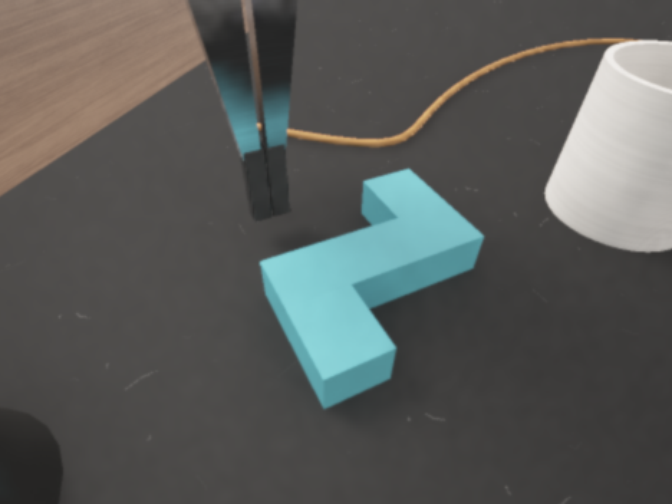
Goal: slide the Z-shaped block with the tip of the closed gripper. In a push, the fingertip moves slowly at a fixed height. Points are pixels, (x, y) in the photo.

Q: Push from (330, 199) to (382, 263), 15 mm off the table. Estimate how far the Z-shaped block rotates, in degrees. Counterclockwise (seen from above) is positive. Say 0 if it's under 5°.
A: 0
